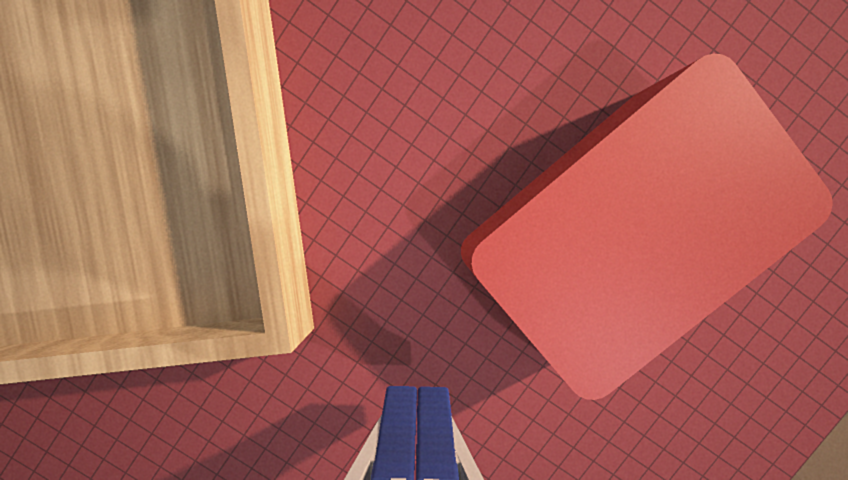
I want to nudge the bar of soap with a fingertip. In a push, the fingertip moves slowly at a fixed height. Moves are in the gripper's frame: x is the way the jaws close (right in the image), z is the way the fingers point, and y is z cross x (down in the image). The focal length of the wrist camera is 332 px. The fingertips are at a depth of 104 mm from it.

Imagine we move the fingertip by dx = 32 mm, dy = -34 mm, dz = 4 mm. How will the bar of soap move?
It slides along with almost no turn.
